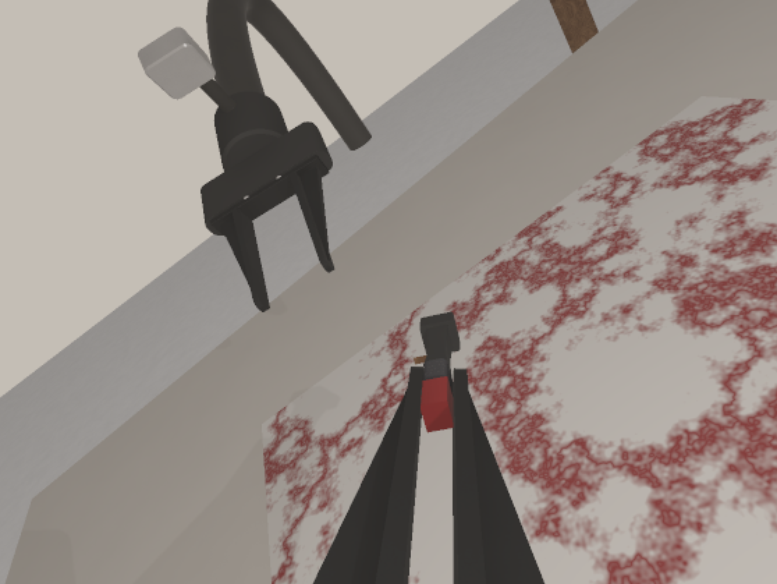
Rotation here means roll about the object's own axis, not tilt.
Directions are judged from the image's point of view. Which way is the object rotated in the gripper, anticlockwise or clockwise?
Anticlockwise
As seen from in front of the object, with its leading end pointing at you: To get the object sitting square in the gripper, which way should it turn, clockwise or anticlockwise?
Anticlockwise
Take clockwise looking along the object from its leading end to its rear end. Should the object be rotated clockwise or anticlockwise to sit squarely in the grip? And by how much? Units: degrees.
15° anticlockwise
